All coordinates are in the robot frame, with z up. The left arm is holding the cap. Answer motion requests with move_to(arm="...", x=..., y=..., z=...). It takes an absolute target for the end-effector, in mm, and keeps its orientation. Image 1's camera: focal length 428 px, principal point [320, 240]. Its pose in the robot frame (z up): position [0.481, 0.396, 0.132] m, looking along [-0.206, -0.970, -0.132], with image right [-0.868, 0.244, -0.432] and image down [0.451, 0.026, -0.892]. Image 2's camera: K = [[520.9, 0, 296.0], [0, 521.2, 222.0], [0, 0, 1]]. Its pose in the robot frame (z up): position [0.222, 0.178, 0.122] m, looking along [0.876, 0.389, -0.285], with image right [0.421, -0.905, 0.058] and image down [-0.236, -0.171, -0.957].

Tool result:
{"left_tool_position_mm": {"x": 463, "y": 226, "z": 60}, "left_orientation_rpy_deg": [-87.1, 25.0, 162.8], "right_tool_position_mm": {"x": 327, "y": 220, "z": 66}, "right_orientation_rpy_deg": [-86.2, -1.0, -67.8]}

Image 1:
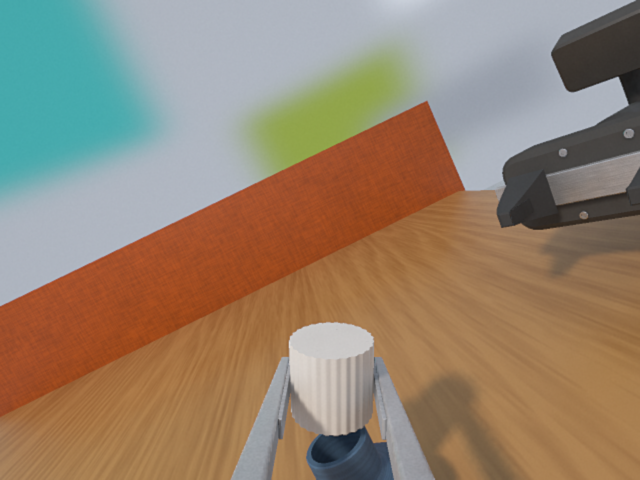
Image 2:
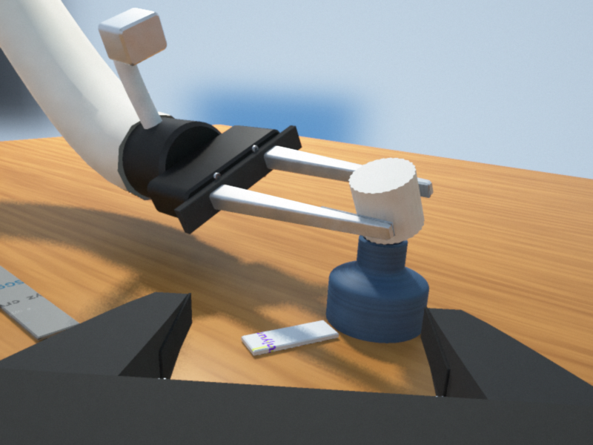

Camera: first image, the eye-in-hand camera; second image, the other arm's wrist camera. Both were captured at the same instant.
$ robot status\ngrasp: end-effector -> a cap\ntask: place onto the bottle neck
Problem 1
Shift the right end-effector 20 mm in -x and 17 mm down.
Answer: move_to(arm="right", x=307, y=220, z=49)
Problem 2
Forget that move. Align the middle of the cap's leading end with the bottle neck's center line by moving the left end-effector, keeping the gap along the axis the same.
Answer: move_to(arm="left", x=468, y=231, z=60)
